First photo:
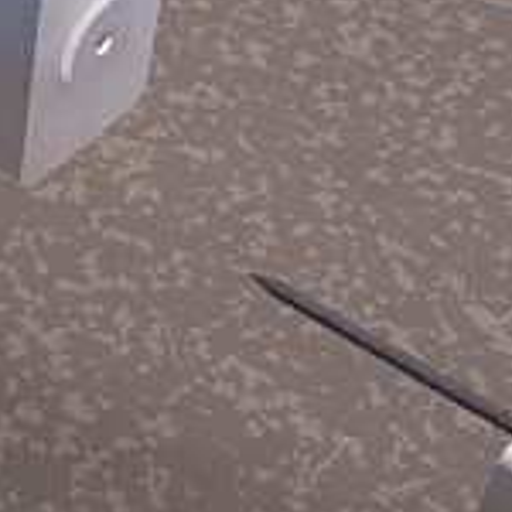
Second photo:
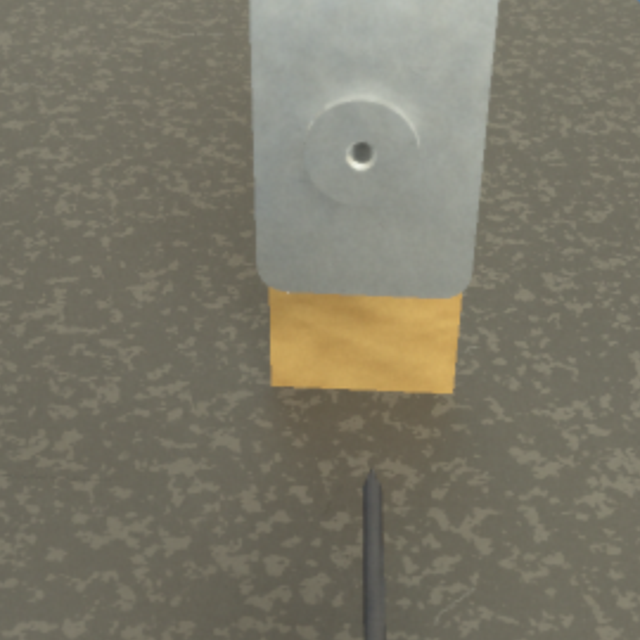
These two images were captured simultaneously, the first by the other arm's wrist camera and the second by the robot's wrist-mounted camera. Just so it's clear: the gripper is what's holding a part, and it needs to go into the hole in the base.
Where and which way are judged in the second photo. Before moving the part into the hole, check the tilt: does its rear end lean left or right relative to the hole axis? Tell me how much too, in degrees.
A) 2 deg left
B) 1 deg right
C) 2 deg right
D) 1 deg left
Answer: C
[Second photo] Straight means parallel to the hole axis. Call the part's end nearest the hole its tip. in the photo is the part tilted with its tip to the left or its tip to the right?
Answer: left
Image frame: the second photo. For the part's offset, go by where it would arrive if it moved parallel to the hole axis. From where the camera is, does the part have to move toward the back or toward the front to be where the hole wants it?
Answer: front
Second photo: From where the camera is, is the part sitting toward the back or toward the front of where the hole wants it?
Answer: back
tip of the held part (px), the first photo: (250, 273)
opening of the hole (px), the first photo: (104, 42)
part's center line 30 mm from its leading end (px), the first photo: (449, 388)
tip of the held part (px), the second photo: (371, 469)
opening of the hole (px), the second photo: (361, 155)
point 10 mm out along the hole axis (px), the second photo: (358, 194)
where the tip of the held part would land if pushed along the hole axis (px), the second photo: (376, 342)
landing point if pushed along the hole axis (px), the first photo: (94, 178)
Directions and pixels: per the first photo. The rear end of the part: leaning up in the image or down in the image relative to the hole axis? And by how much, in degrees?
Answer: up, 1 deg
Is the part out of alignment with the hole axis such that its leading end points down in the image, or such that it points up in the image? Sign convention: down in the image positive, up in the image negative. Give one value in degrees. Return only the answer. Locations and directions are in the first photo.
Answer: +1
